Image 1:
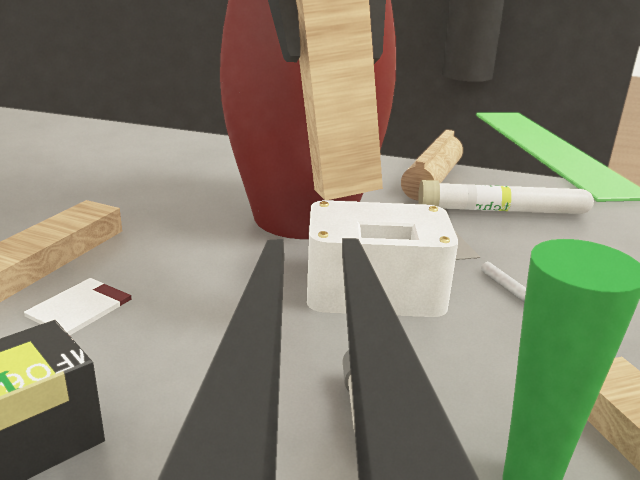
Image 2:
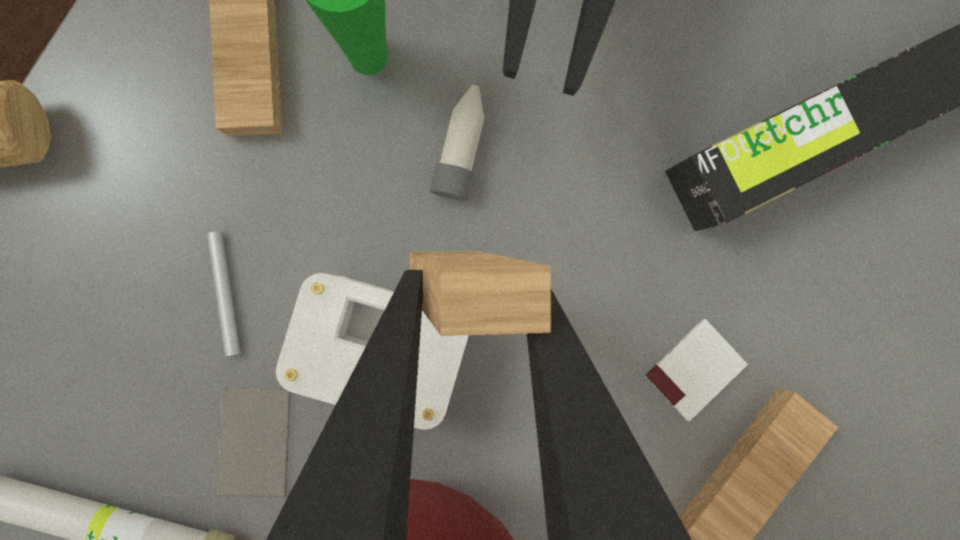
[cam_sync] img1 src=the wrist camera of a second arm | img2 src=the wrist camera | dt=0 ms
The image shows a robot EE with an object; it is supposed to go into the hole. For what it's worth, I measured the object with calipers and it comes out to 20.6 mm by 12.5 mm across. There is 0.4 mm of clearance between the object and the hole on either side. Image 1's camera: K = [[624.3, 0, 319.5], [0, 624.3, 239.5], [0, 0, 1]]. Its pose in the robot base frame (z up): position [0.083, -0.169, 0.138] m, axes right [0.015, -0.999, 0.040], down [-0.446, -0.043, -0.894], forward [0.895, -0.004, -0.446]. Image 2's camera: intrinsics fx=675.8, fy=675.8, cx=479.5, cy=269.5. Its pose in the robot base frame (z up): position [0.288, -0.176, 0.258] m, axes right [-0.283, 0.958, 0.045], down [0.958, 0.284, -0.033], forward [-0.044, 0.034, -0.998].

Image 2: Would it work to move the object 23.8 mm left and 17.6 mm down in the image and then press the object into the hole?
No. Tilt the object's back end 7° left and 5° up in the image, pivoting on its tip. Turn it 17° clockwise, as seen from its back end. Then make that move, and slide it straight in.

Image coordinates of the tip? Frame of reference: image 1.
(348, 189)

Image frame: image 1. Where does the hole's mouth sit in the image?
(387, 230)

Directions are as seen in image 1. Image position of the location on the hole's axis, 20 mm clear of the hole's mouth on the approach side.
(392, 183)

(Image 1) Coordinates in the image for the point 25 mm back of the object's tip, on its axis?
(341, 117)

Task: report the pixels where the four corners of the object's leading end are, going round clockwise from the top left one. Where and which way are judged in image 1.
(314, 190), (369, 178), (382, 188), (325, 200)

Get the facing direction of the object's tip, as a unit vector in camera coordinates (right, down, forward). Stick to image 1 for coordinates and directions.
[0.11, 0.91, 0.39]

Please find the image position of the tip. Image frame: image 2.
(444, 272)

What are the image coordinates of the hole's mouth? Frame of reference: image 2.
(373, 328)

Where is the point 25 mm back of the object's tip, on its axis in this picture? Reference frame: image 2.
(456, 279)

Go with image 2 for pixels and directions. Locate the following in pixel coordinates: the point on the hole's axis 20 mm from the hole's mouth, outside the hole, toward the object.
(366, 331)

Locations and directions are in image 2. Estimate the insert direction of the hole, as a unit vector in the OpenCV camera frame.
[-0.04, 0.03, 1.00]

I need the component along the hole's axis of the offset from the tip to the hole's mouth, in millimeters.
26.1

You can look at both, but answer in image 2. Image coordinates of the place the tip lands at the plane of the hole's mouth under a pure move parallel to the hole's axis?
(445, 275)

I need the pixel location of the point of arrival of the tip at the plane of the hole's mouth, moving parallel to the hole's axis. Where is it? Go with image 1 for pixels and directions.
(343, 256)

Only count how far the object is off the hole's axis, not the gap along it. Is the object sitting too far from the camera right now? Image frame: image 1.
No

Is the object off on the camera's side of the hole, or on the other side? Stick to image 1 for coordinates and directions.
the camera's side

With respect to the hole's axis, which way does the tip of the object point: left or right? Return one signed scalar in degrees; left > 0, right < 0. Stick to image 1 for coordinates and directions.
-9

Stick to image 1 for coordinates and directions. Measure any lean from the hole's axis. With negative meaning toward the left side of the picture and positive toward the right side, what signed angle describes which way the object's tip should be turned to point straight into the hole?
-9°
